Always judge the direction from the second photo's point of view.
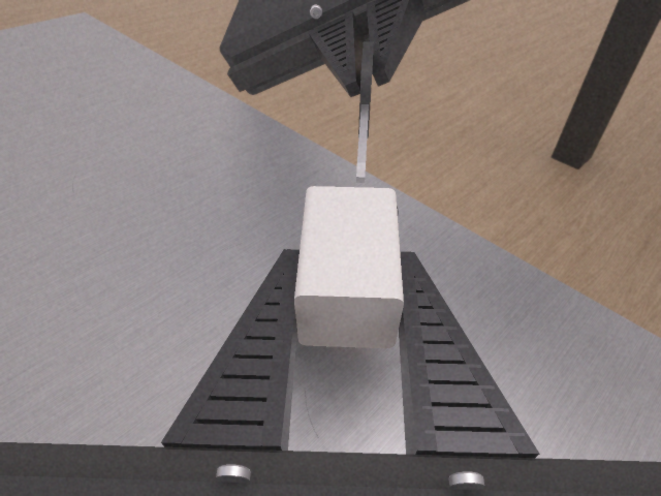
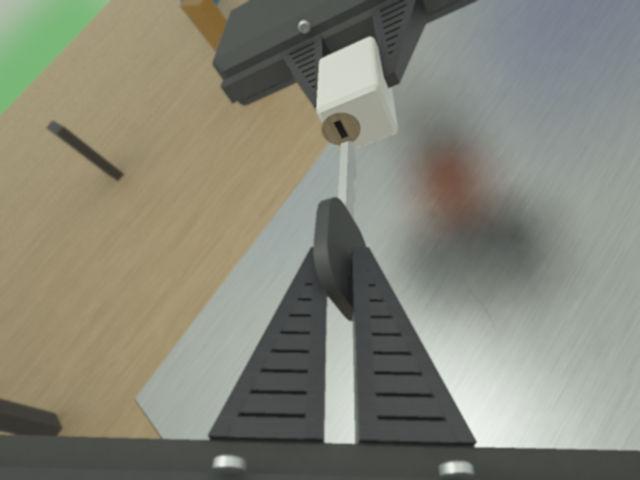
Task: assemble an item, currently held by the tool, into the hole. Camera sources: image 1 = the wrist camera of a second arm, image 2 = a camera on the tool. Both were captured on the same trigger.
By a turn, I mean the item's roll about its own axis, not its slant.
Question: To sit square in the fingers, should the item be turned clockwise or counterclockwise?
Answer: clockwise
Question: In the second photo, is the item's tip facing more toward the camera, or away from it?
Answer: away
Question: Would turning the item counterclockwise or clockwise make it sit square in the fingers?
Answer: clockwise
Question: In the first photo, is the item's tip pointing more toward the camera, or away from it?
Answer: toward
